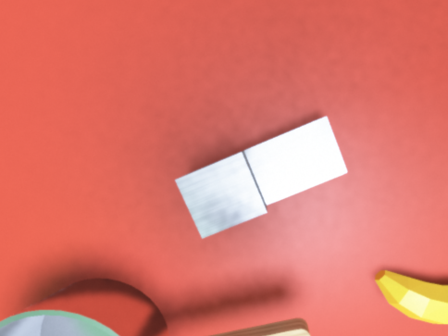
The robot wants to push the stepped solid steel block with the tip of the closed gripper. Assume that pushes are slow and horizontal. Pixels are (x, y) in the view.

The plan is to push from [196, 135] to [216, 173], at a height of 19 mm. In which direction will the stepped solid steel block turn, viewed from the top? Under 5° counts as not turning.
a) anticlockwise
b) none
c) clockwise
a
